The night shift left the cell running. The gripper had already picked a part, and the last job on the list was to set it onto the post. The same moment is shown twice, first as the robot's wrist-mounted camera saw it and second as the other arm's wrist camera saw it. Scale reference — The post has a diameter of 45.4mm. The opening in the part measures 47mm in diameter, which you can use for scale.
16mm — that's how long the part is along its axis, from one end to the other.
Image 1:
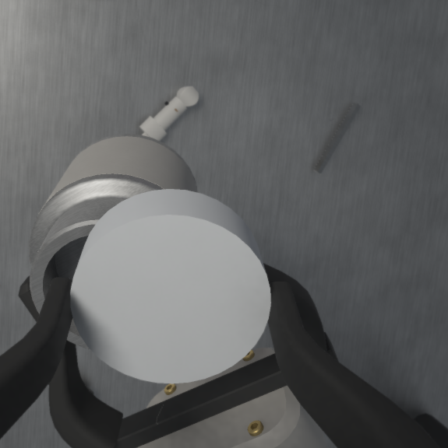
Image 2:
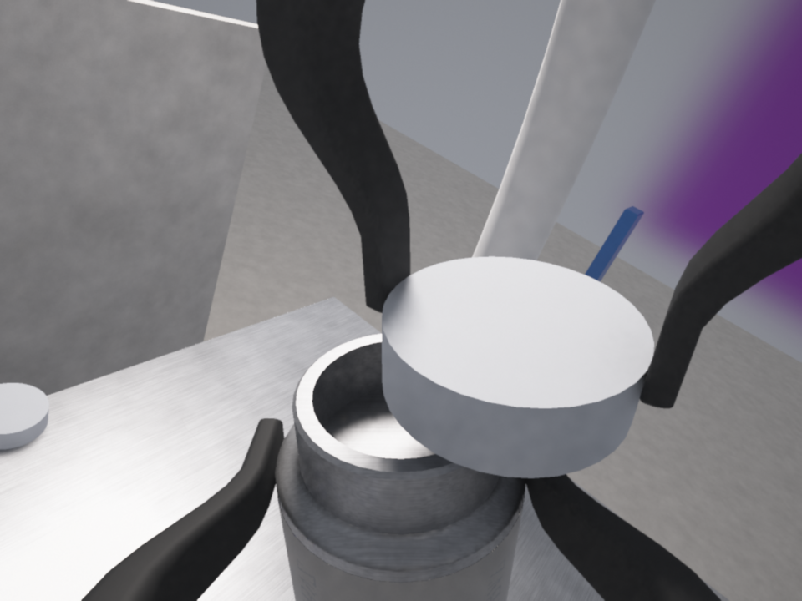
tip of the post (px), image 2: (401, 391)
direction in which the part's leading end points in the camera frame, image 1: [0.00, -0.37, 0.93]
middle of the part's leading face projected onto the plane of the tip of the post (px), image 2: (502, 395)

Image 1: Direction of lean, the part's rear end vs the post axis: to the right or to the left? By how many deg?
right, 1°
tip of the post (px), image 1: (106, 291)
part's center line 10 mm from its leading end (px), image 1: (170, 291)
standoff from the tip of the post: 4 mm
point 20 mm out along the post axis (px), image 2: (401, 310)
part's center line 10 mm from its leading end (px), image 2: (509, 341)
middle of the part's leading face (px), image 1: (171, 271)

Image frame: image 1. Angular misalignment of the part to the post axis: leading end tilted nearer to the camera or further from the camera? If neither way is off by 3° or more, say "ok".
ok

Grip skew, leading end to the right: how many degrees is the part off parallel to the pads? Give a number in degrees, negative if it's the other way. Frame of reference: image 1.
0
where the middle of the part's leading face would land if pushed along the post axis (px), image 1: (171, 264)
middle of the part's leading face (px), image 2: (503, 381)
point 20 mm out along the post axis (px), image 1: (94, 335)

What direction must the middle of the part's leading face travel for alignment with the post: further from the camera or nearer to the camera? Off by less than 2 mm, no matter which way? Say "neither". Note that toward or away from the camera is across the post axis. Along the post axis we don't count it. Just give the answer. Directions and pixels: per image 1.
further

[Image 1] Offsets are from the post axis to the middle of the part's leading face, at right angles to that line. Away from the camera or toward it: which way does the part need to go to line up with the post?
away

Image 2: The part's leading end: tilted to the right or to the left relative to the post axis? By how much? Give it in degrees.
left, 1°
